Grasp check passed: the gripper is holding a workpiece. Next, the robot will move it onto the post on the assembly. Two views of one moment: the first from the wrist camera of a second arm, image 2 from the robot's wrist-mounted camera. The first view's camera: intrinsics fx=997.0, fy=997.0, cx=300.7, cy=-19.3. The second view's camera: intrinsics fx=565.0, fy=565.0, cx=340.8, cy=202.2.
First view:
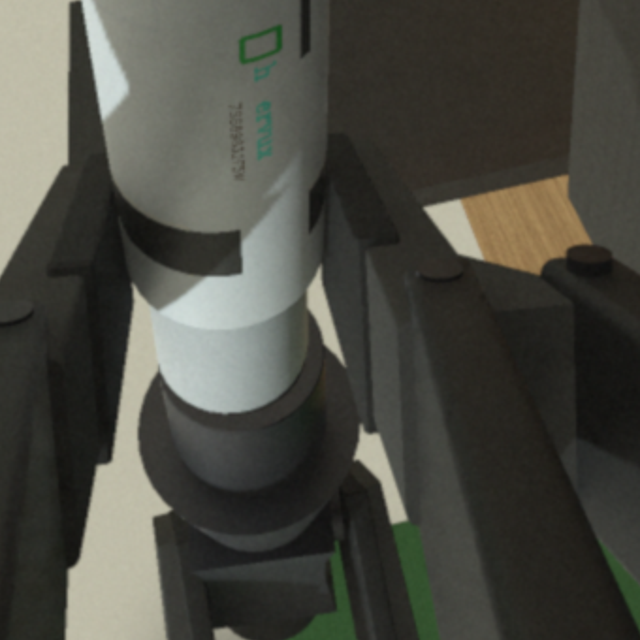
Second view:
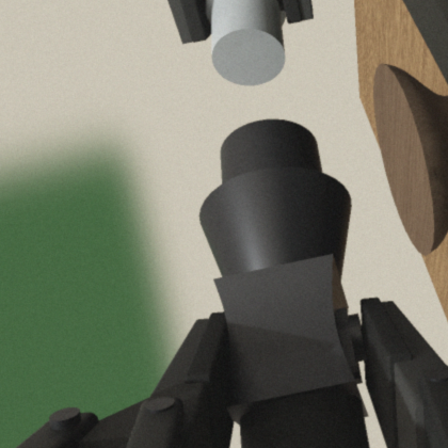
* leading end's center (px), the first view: (241, 351)
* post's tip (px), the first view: (232, 341)
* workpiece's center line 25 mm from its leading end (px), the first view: (249, 418)
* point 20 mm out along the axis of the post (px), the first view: (236, 407)
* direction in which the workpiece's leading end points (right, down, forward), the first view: [-0.03, -0.78, -0.62]
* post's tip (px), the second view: (249, 58)
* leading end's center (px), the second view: (269, 152)
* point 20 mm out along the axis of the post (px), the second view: (251, 101)
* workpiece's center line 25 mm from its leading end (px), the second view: (277, 215)
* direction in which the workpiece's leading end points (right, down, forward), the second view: [-0.16, -0.81, 0.56]
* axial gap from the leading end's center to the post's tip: 28 mm
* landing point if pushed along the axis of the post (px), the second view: (265, 91)
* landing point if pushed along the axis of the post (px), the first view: (235, 259)
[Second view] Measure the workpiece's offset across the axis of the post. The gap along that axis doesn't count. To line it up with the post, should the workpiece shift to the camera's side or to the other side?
the camera's side
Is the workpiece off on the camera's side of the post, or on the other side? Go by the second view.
the other side
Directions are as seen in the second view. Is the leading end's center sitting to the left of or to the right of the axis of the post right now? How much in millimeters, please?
5 mm right
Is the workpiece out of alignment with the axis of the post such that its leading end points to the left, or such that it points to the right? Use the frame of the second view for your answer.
left
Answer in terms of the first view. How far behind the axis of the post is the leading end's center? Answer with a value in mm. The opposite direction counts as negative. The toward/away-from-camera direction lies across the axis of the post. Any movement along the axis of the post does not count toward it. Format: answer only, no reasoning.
+16
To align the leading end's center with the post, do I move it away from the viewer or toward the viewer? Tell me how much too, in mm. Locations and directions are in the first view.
16 mm toward
